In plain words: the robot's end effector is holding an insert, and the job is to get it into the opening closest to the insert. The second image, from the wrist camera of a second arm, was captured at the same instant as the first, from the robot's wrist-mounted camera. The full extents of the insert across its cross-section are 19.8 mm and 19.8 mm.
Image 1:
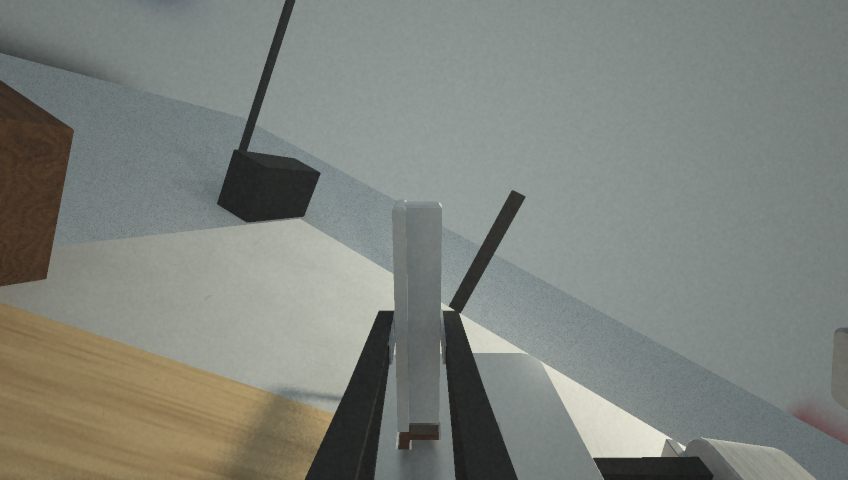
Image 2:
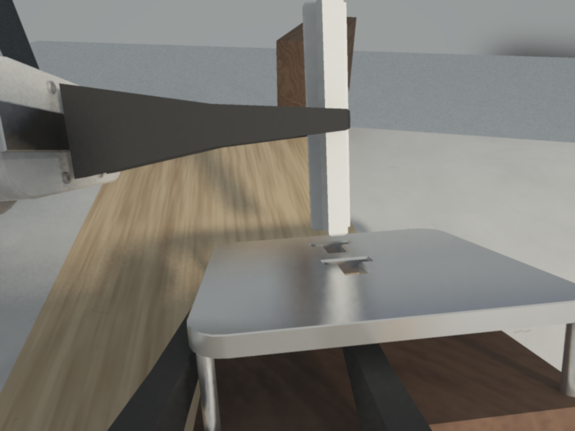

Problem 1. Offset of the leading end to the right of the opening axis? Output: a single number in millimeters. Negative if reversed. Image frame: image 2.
0
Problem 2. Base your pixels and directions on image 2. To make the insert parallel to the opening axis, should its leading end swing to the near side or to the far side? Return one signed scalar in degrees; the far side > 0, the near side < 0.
0
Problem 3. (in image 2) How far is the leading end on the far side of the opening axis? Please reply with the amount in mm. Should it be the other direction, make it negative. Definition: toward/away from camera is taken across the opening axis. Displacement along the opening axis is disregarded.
0
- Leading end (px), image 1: [418, 417]
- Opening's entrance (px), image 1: [419, 430]
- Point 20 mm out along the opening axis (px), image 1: [418, 397]
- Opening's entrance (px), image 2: [333, 246]
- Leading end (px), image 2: [333, 231]
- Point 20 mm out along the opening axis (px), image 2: [332, 208]
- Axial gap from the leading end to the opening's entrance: 8 mm
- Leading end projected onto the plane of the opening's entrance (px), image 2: [334, 246]
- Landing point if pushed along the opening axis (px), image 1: [419, 430]
